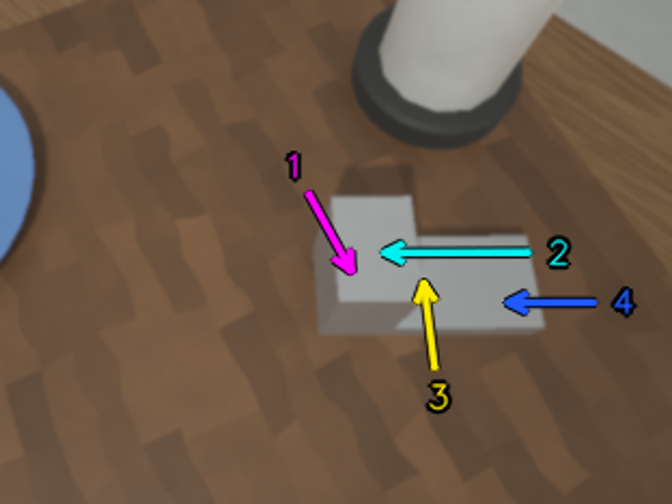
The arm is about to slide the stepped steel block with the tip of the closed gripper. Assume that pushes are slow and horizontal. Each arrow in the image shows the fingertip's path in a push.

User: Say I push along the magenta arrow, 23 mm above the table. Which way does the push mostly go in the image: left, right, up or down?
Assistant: down

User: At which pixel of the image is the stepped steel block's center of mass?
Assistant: (394, 275)

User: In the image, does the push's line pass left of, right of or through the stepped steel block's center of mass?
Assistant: Left of it

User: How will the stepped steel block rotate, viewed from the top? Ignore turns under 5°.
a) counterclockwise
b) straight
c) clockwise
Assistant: a
